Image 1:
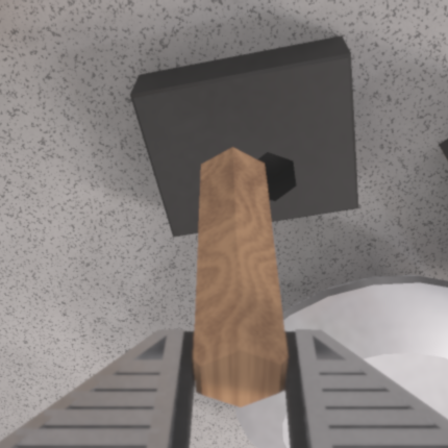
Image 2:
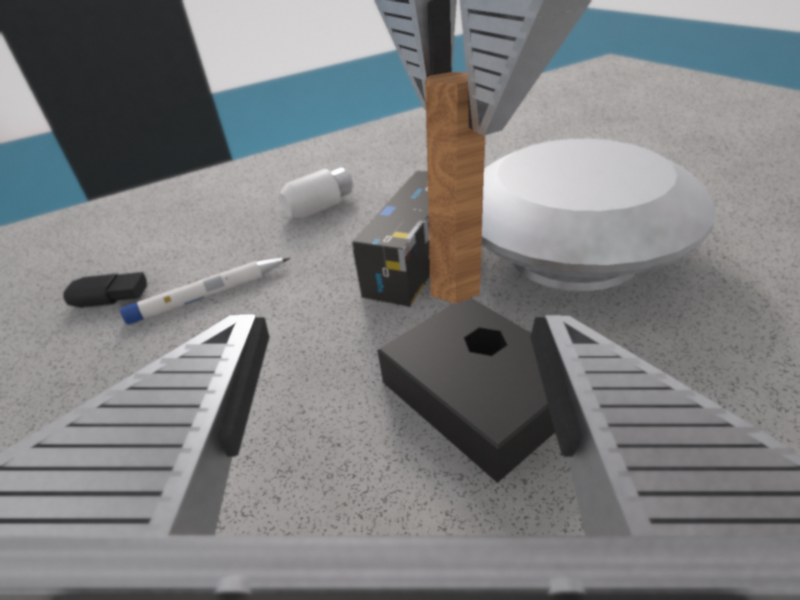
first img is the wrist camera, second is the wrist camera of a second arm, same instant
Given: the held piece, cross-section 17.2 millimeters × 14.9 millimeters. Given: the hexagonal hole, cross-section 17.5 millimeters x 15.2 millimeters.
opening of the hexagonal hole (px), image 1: (271, 177)
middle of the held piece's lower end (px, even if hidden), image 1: (232, 177)
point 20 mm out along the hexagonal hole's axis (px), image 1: (274, 208)
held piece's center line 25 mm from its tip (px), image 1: (235, 240)
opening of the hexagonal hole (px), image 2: (485, 341)
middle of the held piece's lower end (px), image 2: (454, 290)
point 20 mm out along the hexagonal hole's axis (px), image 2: (485, 300)
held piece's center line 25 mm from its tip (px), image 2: (454, 217)
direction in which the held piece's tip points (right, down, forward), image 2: [0.06, 0.83, 0.56]
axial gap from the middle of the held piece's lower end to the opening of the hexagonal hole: 41 mm
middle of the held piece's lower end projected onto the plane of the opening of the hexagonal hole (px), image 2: (458, 380)
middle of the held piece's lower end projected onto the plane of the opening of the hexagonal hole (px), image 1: (234, 115)
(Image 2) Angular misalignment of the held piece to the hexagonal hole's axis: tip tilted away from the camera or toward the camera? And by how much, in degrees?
4° toward
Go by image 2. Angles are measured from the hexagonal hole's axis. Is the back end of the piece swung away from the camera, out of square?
Yes
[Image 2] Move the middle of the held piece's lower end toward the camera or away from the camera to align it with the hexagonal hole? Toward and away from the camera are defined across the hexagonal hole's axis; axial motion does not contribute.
away
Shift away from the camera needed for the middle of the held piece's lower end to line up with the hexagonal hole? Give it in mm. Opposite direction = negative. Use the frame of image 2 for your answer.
21
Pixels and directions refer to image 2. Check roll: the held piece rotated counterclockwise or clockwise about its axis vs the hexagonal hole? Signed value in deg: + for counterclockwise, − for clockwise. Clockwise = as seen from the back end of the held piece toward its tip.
-10
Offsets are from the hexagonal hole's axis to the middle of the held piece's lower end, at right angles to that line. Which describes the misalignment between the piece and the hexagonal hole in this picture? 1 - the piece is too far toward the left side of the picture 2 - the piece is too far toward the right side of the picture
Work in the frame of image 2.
1
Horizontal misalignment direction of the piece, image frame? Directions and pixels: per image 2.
left
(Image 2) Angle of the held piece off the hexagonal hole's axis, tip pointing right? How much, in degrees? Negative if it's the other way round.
-2
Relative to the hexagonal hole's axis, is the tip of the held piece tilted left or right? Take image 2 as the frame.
left
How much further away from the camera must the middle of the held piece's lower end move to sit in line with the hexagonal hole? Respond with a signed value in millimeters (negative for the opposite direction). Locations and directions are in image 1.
21
